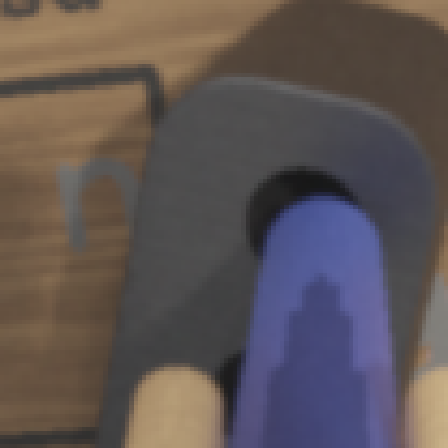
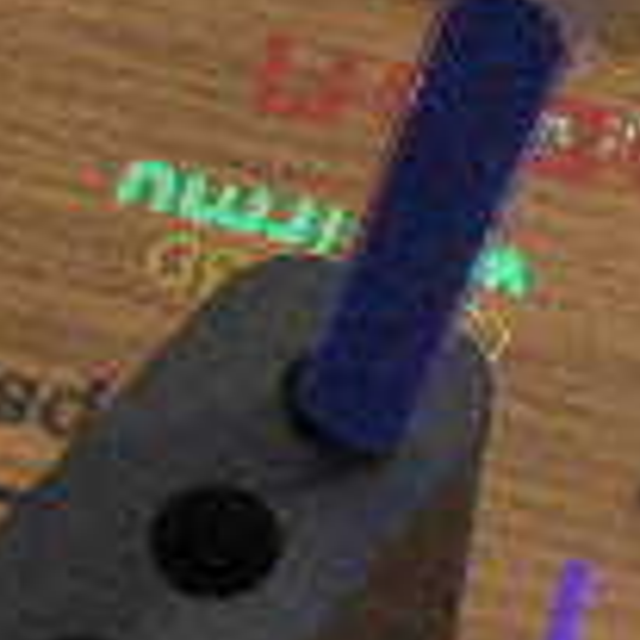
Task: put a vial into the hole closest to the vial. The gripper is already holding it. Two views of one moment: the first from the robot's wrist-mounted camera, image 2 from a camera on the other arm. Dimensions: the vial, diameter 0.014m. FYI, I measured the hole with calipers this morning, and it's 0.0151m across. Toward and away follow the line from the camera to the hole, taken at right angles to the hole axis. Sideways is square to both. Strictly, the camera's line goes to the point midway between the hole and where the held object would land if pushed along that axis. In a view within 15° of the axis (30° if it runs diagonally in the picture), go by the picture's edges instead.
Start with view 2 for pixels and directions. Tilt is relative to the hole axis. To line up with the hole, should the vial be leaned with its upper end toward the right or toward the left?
Its upper end should be leaned toward the left.
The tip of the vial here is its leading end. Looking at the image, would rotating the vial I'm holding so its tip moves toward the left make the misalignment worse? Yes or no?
Yes
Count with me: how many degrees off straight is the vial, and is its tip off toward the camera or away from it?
2 degrees, toward the camera.
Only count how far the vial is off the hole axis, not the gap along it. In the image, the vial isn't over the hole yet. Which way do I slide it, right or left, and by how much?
Left, 2.0 mm
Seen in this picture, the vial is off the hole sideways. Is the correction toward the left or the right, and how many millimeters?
Toward the left, 2.0 mm
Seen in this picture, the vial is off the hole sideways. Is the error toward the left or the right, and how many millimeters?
Toward the right, 2.0 mm
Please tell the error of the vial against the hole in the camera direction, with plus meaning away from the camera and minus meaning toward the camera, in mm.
-3.1 mm
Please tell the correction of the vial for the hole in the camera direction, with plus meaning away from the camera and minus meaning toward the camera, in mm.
+3.1 mm
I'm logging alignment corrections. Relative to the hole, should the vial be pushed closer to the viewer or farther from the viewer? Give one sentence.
It should be pushed farther from the viewer.
